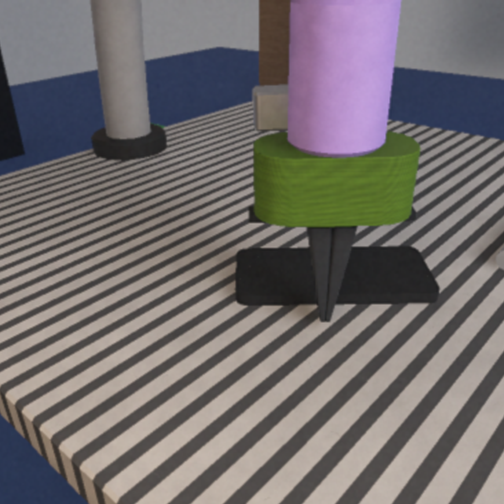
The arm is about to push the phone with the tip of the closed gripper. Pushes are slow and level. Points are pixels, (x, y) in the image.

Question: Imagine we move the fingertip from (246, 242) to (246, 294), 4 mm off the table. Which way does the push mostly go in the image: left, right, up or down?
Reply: down

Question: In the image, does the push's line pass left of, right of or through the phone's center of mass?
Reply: Left of it

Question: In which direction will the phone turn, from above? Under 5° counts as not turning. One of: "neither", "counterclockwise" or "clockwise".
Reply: counterclockwise
